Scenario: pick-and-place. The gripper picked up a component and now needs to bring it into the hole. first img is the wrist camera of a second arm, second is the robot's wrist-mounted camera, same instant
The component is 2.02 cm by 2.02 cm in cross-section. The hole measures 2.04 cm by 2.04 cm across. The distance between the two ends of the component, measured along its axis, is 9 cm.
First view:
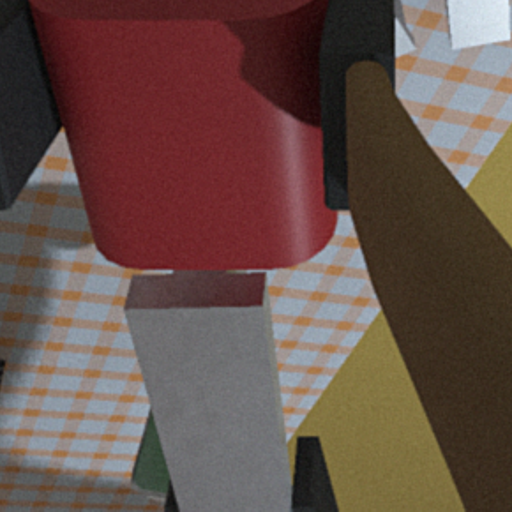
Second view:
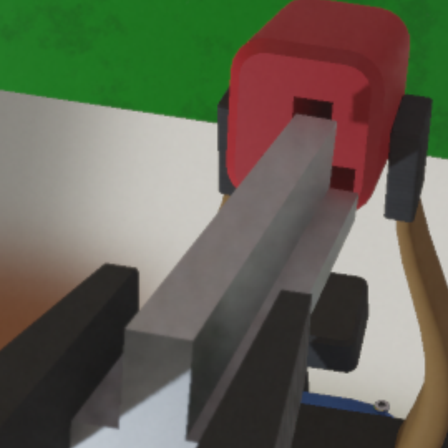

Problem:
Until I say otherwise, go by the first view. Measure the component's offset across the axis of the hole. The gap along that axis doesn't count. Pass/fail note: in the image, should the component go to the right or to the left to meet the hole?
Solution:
To the right

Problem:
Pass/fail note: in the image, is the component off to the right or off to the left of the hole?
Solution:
Off to the left

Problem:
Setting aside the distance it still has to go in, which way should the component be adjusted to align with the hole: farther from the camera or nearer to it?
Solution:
Nearer

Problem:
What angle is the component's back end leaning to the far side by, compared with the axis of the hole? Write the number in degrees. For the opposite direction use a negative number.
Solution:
2

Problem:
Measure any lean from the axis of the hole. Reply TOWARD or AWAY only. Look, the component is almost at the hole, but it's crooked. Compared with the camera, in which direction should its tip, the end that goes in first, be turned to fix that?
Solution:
AWAY
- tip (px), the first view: [203, 251]
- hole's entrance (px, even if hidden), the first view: [213, 189]
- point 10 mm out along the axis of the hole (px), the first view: [220, 236]
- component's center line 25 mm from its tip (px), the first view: [220, 345]
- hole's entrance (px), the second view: [309, 144]
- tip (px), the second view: [311, 165]
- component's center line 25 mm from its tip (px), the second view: [281, 211]
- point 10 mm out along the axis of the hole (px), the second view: [299, 161]
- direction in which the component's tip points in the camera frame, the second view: [0.05, -0.34, 0.94]
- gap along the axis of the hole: 15.2 mm
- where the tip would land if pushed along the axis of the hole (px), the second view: [327, 139]
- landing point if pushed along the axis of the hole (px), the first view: [191, 180]

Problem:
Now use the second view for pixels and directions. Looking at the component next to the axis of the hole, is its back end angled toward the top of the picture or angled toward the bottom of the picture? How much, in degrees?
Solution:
2 degrees up

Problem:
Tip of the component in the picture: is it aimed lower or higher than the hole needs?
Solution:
lower
